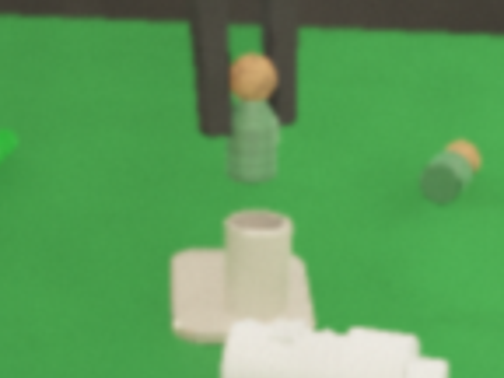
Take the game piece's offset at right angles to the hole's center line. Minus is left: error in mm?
-2.6 mm
